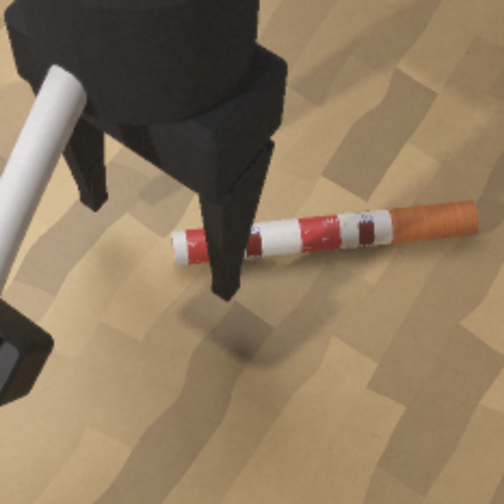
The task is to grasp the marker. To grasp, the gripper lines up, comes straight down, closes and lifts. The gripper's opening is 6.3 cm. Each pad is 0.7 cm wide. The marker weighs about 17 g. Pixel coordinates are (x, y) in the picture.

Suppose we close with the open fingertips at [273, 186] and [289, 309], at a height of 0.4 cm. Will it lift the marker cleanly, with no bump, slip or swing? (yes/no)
yes
